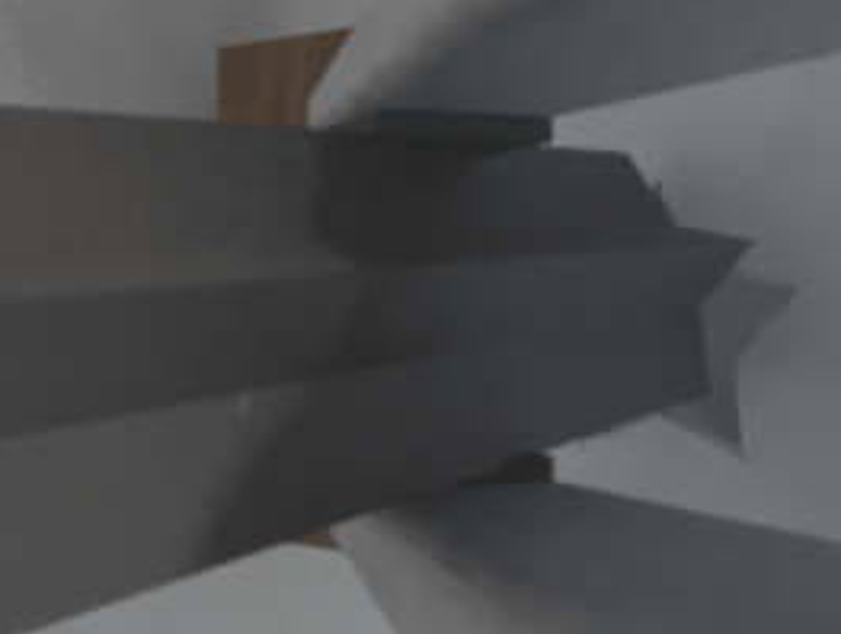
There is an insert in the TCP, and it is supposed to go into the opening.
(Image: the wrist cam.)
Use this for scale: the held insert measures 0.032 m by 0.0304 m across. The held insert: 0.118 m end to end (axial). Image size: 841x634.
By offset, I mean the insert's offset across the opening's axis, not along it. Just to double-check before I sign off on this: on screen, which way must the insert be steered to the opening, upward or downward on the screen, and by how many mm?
Downward, 6 mm
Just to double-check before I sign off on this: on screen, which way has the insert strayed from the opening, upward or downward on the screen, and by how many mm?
Upward, 6 mm
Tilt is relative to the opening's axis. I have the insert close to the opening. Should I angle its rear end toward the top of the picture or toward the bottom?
Top
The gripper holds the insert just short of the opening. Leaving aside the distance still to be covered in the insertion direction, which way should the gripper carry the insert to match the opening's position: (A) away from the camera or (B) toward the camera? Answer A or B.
B
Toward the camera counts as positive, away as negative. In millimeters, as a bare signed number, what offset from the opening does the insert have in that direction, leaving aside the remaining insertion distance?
-1
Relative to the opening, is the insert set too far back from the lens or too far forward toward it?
Too far back from the lens, 1 mm.
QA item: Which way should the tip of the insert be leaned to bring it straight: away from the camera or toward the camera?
The tip should be leaned 2.2° toward the camera.
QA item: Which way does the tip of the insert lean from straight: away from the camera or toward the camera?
The tip leans 2.2° away from the camera.
